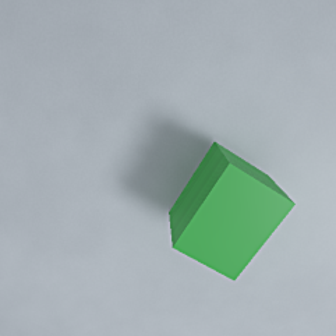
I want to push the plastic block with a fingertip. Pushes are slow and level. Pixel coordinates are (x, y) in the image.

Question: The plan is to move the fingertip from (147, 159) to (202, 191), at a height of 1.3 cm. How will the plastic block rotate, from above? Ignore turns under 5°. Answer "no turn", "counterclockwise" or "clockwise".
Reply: no turn
